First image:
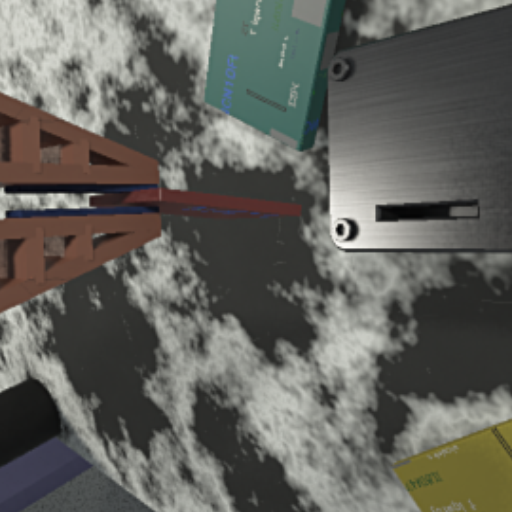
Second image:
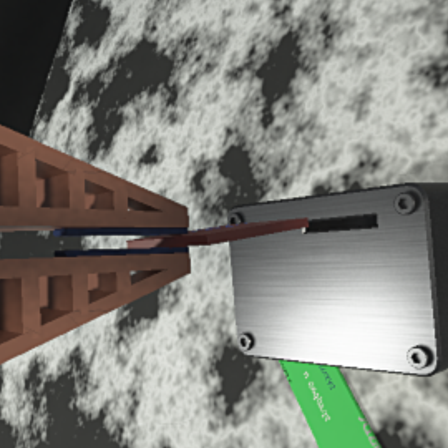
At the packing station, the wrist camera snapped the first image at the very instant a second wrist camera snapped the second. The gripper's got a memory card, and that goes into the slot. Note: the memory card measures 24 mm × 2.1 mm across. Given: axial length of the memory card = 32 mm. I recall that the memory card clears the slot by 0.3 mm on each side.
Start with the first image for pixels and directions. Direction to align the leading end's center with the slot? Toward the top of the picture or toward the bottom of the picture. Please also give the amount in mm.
Up, 1.6 mm
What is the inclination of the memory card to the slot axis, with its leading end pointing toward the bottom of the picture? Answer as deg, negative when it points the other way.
3
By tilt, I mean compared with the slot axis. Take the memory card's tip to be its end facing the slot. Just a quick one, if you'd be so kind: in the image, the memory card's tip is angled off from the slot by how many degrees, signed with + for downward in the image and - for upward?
+3°
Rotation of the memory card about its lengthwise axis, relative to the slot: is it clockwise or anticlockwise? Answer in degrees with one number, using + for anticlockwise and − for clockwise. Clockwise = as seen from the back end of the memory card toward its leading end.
0
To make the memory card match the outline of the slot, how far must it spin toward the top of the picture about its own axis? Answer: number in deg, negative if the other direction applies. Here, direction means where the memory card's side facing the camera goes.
0
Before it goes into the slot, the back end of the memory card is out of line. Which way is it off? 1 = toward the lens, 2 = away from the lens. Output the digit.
2
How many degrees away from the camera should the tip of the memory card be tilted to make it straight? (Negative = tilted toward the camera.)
3°
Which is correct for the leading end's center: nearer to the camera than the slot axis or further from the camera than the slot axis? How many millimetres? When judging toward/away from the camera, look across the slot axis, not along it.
Further, 9.7 mm
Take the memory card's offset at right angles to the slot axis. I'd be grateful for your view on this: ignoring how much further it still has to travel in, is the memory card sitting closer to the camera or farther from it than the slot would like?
farther
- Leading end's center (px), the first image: [258, 212]
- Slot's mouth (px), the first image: [424, 211]
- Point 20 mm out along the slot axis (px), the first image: [368, 208]
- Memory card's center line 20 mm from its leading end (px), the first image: [177, 203]
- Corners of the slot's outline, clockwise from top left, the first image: [377, 207], [476, 202], [476, 215], [378, 219]
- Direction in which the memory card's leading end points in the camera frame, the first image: [0.82, 0.09, 0.56]
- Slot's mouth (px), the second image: [337, 224]
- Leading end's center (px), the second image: [265, 225]
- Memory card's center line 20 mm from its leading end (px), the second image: [206, 235]
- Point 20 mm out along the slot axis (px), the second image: [293, 227]
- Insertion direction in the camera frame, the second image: [0.74, -0.06, 0.67]
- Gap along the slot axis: 42.2 mm
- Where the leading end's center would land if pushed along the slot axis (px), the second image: [366, 218]
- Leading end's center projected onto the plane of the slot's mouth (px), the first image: [387, 216]
